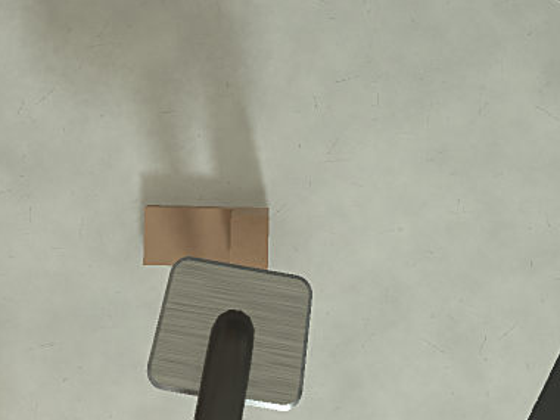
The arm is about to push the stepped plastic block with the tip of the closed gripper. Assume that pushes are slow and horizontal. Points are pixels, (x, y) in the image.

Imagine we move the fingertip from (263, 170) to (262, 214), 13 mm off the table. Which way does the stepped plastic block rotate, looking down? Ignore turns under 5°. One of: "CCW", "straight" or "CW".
CW

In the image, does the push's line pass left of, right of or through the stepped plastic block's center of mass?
Right of it

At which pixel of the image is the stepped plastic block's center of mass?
(224, 238)
